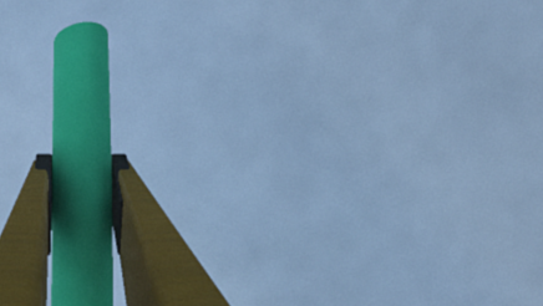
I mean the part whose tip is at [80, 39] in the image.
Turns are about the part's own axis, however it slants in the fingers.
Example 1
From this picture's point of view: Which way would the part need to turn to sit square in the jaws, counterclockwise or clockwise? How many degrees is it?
Counterclockwise, 13°
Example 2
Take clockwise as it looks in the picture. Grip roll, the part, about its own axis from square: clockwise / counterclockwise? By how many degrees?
Clockwise, 13°
